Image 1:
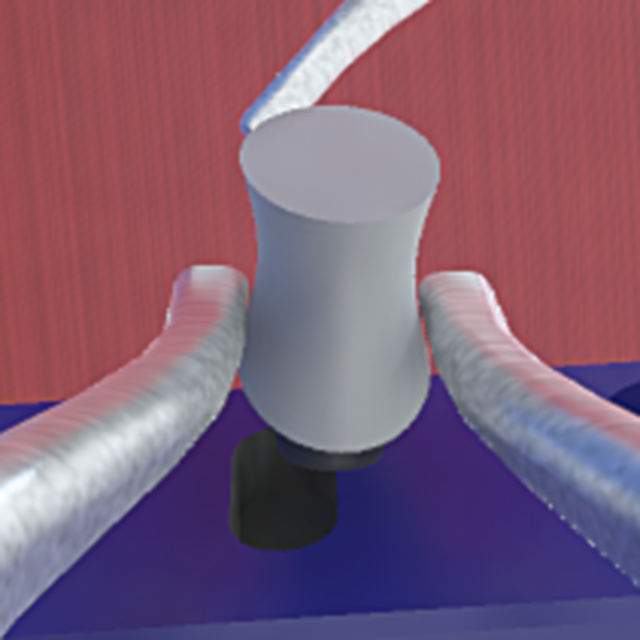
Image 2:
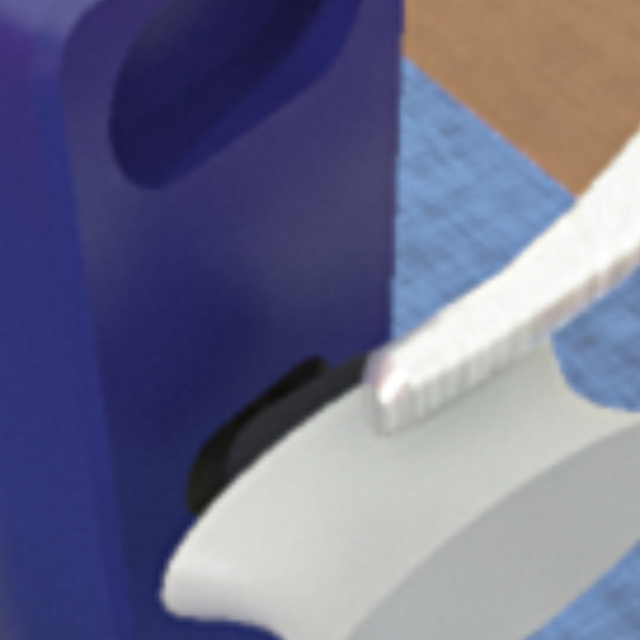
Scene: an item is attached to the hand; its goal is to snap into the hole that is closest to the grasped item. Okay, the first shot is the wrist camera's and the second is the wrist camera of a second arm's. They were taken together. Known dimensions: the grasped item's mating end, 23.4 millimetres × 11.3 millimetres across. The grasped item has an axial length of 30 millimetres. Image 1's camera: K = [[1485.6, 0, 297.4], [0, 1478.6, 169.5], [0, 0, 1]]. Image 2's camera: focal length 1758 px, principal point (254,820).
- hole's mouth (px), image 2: (260,437)
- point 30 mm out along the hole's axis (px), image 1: (260,233)
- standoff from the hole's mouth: 7 mm
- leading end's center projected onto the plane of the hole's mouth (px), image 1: (333,481)
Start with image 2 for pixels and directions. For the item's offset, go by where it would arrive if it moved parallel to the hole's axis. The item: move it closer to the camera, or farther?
Farther
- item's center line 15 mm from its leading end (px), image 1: (334,292)
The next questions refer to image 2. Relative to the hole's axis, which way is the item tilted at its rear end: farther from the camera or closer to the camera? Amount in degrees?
10° closer
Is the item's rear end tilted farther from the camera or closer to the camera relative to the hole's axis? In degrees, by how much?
10° closer
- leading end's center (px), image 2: (310,427)
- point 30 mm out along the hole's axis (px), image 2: (485,572)
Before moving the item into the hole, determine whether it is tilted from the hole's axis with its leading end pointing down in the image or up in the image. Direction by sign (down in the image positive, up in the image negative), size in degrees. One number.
-3
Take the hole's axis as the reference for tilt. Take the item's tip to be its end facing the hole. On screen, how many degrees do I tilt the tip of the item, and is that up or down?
3°, down
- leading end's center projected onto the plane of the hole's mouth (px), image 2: (259,397)
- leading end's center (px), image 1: (329,426)
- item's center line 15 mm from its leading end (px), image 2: (409,496)
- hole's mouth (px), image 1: (283,484)
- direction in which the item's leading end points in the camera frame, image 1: [-0.03, 0.97, 0.24]
